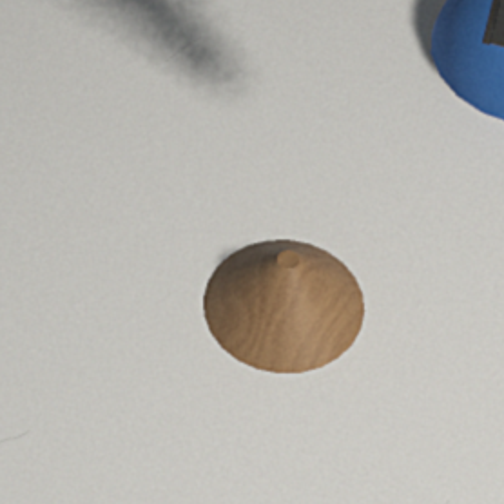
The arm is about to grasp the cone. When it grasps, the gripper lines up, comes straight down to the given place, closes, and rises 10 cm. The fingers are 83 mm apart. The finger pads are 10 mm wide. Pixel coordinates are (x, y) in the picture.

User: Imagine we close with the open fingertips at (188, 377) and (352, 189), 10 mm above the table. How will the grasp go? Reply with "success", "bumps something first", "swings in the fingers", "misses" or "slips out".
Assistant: slips out
